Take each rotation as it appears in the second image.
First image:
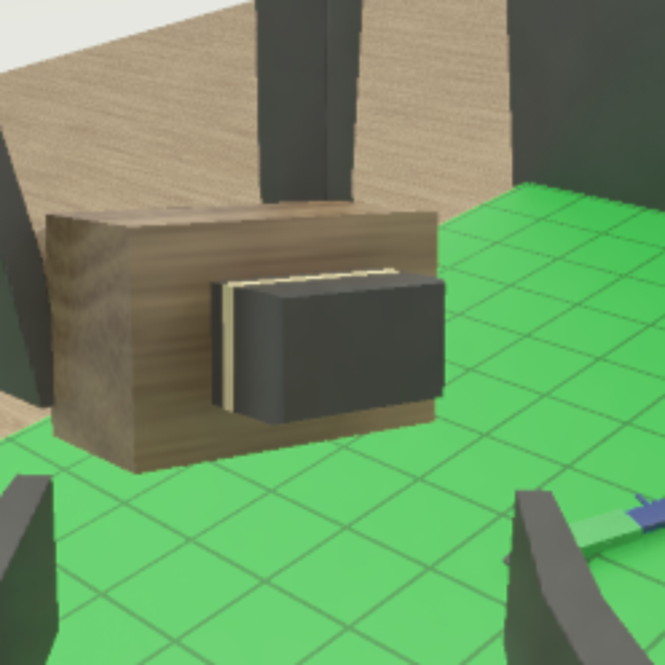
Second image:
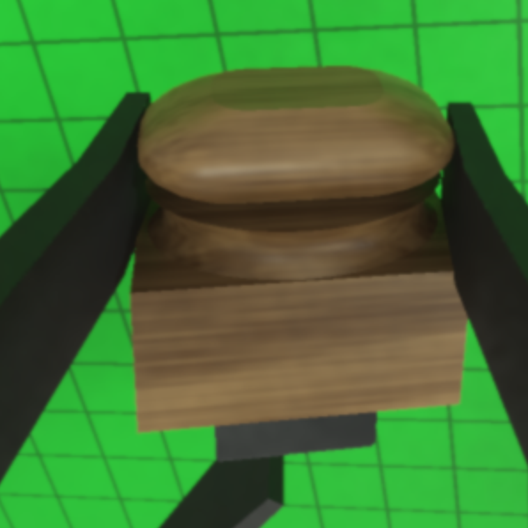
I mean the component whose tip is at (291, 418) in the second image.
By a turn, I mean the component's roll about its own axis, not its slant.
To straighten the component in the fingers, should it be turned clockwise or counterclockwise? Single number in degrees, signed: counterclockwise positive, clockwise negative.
-9
